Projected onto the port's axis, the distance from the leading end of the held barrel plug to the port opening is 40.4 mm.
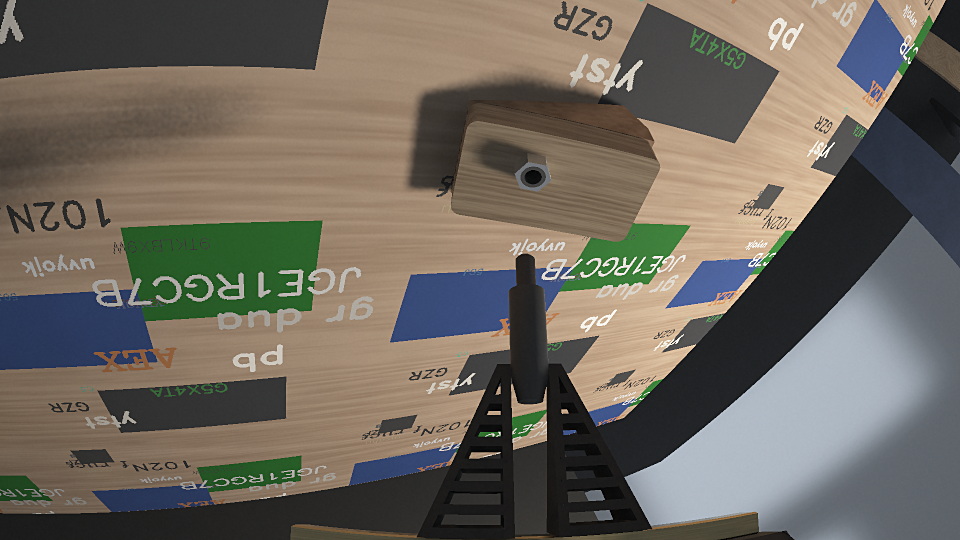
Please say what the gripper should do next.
Swing the held barrel plug's back end 17 degrees closer to the camera, pivoting on its leading end. Shift the held barrel plug 4.8 mm right and 1.0 mm farther from the camera. Then guide it straight in.
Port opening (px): (533, 177)
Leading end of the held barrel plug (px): (525, 256)
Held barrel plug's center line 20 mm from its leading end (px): (527, 322)
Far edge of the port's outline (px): (533, 184)
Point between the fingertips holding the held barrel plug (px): (528, 366)
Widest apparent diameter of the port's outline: 17 px
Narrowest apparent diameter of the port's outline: 14 px
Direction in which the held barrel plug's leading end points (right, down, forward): [0.00, -0.89, 0.45]
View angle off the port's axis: 35 degrees
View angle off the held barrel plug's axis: 61 degrees
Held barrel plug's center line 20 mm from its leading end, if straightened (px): (528, 311)
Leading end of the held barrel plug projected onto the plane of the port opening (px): (519, 176)
